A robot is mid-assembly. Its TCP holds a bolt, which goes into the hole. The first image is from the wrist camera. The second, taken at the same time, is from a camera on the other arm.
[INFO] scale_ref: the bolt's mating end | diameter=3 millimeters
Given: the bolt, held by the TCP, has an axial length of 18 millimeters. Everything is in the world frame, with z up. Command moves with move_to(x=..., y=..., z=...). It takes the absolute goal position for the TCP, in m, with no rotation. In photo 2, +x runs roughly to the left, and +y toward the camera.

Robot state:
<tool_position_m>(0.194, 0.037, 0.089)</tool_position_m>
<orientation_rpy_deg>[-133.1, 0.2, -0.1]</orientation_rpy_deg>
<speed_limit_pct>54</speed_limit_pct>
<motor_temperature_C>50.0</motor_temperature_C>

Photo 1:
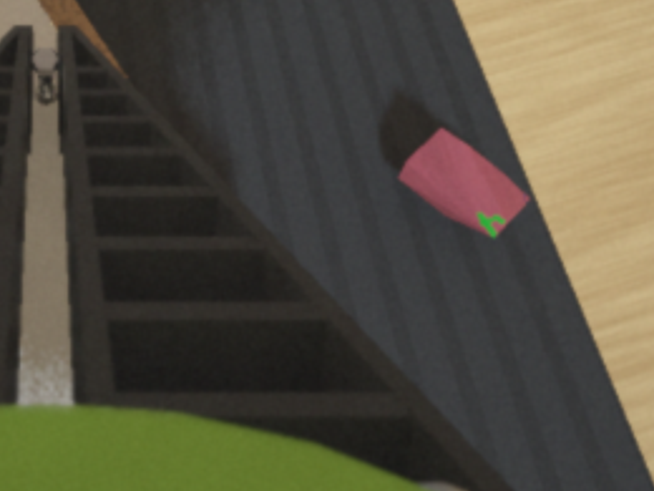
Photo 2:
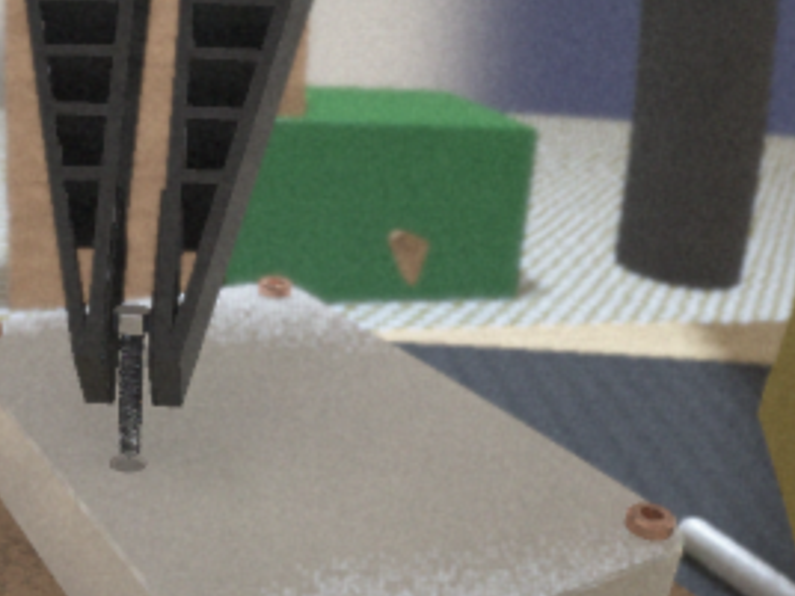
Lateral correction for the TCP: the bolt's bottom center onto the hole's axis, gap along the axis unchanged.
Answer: move_to(x=0.194, y=0.037, z=0.089)
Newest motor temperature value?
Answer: 50.0 C
